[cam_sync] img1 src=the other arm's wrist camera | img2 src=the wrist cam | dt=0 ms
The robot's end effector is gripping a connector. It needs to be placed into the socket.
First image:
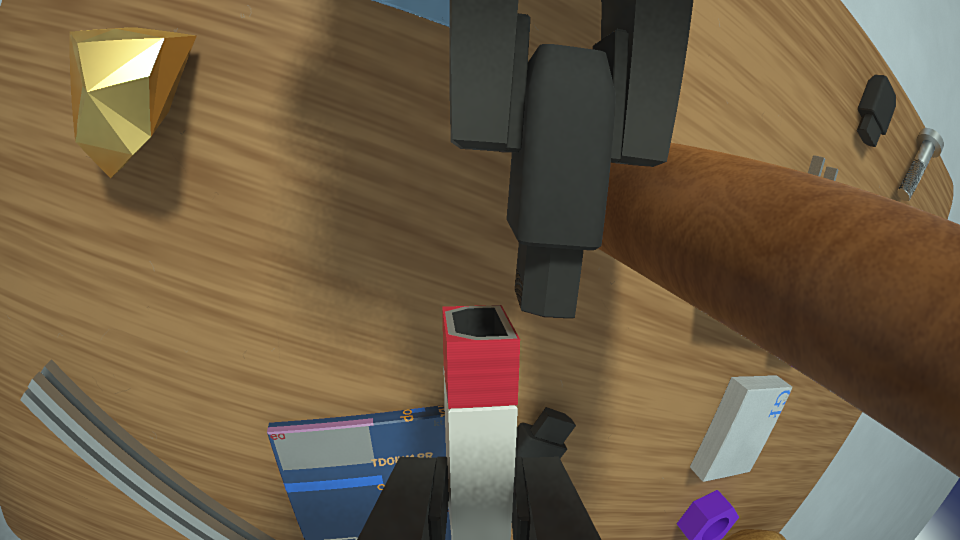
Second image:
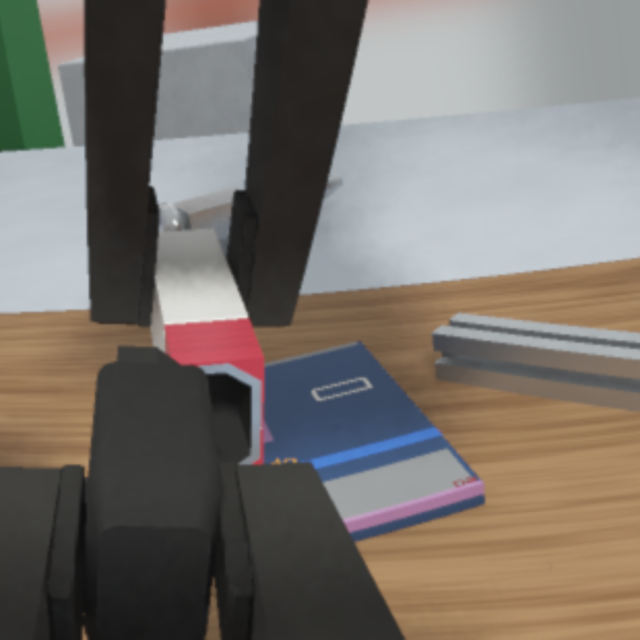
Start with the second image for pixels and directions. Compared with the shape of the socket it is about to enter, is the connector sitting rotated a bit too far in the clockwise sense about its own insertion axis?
Yes

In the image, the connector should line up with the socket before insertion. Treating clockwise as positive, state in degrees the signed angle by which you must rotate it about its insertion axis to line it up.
-5.3°

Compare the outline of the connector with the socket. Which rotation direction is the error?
Clockwise

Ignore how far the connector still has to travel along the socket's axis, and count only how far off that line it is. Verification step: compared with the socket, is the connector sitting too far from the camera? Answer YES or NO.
NO

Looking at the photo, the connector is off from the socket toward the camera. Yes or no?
Yes

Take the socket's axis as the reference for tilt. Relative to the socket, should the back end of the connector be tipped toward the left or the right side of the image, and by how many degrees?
Toward the right side, 3.1 degrees

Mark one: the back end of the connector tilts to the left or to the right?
left

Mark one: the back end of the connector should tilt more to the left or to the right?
right

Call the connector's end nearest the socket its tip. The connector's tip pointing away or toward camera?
away

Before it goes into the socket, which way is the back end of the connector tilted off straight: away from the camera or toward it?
The back end is tilted 2.7° toward the camera.

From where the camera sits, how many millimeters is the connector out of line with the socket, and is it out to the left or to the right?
7.9 mm, to the left

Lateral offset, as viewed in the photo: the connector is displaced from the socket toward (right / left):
Left
